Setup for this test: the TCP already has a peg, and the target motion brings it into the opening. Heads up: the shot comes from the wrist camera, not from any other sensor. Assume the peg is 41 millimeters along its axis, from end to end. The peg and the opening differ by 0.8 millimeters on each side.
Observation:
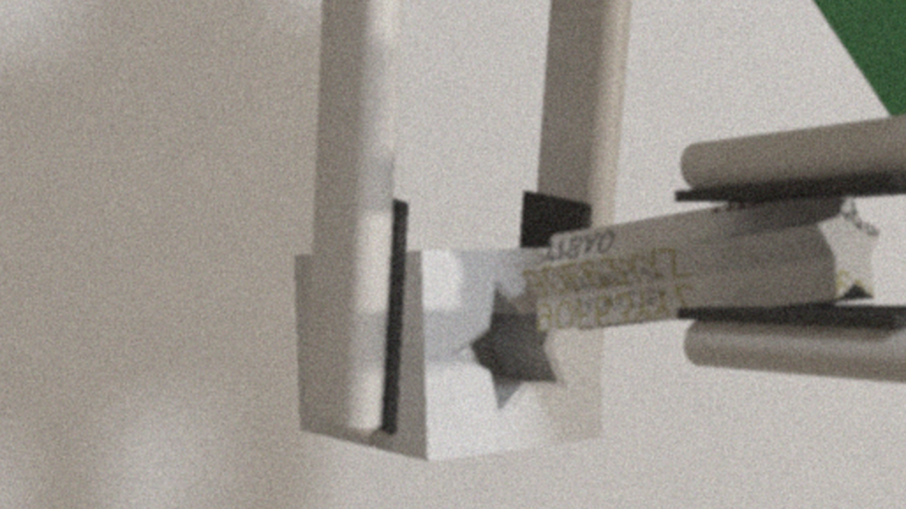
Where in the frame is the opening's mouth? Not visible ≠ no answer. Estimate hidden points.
[517, 349]
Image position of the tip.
[556, 288]
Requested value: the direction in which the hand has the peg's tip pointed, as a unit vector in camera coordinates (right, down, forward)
[-0.75, 0.09, 0.66]
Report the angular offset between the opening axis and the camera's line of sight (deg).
33 degrees
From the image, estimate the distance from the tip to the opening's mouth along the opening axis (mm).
5.7 mm
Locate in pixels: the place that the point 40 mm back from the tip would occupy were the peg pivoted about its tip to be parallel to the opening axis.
[796, 291]
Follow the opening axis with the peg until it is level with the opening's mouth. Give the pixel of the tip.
[530, 287]
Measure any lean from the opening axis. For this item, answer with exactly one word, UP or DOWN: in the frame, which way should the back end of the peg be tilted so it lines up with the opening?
DOWN
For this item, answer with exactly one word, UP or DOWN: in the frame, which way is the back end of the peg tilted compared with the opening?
UP
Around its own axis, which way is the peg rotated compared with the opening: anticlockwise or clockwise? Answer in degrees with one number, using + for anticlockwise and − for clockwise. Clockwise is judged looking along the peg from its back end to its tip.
-19
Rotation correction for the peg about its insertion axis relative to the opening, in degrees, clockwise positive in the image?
-19
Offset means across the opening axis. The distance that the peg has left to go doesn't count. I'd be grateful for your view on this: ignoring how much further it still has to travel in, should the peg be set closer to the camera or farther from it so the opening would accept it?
closer
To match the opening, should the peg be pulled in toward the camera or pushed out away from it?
Pulled in
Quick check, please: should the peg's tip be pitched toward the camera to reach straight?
No
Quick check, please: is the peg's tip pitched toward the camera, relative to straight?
Yes
